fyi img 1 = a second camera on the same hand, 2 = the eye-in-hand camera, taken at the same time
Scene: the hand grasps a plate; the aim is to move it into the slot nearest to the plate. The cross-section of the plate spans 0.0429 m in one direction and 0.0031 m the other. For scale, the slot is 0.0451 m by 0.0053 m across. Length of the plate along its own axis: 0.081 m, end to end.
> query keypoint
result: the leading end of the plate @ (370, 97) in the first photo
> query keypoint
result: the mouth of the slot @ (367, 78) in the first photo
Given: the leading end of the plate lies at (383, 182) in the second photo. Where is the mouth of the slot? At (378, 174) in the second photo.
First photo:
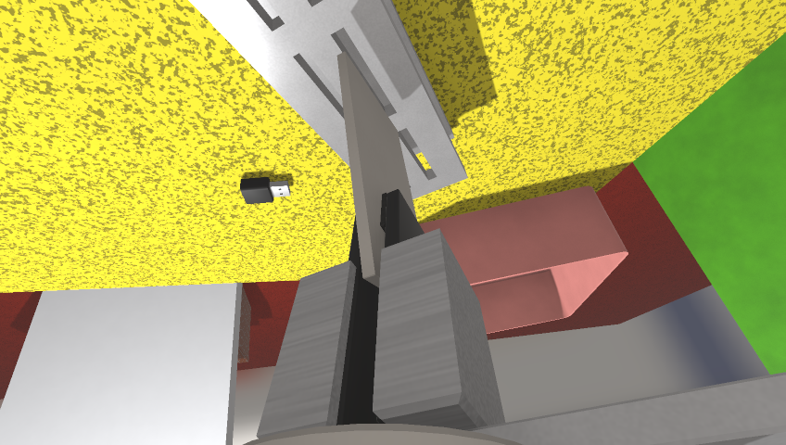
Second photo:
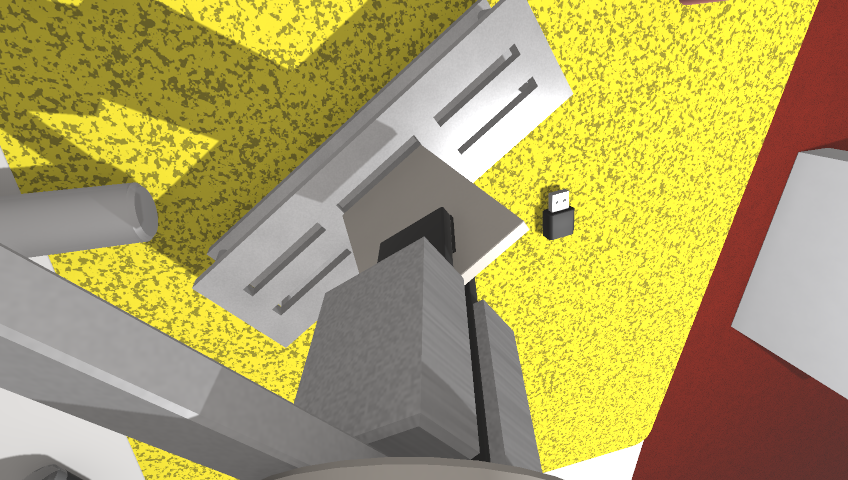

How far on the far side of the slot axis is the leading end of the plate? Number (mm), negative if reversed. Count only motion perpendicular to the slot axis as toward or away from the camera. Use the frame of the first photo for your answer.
-0.2
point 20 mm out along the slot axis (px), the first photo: (374, 113)
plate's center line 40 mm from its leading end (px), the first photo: (385, 179)
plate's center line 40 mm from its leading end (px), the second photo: (408, 219)
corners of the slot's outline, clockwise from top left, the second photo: (335, 205), (413, 134), (421, 144), (344, 213)
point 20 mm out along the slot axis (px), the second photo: (388, 188)
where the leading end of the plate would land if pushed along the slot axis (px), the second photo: (378, 175)
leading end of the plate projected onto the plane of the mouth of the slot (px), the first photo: (367, 78)
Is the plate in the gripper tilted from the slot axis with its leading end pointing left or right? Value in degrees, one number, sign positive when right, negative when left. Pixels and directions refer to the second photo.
0
